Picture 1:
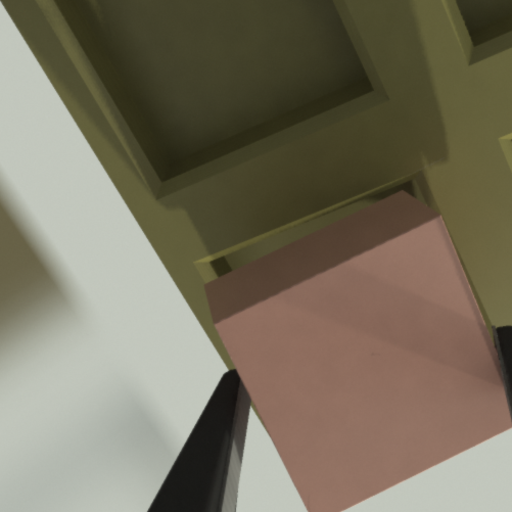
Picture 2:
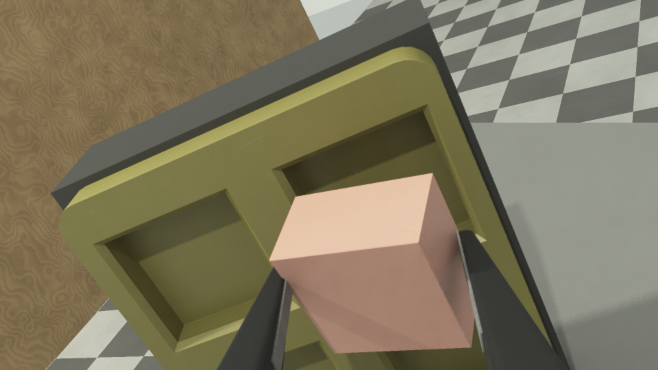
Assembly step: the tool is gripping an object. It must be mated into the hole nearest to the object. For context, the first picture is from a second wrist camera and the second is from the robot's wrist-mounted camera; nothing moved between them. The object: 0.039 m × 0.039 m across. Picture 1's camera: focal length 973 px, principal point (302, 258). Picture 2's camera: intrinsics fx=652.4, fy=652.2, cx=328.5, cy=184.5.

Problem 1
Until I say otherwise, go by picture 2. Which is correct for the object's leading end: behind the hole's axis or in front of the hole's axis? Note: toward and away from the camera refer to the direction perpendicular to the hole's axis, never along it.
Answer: Behind

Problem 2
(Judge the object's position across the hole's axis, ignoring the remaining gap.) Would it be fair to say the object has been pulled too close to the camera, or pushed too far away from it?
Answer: pushed

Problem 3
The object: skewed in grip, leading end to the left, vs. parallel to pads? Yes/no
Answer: No

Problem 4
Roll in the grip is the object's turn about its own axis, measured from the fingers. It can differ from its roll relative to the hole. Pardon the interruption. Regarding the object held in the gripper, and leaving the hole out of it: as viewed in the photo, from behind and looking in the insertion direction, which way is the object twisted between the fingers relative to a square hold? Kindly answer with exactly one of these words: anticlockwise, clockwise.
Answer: anticlockwise

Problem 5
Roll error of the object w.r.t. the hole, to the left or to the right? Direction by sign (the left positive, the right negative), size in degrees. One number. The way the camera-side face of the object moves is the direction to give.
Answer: -3

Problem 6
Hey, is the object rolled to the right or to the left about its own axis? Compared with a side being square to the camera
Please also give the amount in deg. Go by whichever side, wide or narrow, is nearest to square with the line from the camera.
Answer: Left, 31 degrees

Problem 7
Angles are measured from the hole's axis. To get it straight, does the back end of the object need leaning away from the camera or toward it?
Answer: Toward the camera

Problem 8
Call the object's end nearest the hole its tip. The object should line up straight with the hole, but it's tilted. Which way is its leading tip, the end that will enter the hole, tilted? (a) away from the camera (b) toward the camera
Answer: b

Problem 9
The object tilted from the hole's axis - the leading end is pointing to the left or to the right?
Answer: Right

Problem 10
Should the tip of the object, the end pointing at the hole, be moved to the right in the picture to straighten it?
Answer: No

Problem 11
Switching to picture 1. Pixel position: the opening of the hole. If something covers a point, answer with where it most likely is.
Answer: (355, 315)

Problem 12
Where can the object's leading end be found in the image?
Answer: (346, 330)

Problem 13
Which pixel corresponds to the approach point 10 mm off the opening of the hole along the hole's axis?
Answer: (355, 344)

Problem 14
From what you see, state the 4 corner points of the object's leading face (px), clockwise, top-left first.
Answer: (203, 284), (402, 189), (478, 373), (293, 464)

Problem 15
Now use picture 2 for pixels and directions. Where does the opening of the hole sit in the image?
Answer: (381, 205)

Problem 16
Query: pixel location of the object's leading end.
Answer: (388, 237)

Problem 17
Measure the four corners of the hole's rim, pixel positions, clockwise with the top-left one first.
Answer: (280, 172), (423, 113), (477, 237), (344, 285)

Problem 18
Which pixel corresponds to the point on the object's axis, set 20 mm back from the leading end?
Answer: (373, 294)

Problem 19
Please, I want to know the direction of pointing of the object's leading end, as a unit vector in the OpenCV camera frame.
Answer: [0.25, -0.67, 0.70]

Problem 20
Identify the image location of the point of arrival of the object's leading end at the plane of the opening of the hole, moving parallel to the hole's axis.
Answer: (386, 216)

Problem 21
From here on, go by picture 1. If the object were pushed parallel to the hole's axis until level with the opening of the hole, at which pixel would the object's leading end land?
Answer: (346, 299)

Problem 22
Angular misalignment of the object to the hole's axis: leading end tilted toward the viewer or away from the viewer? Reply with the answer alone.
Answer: Away

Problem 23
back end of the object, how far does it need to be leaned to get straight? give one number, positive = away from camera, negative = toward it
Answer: +15°
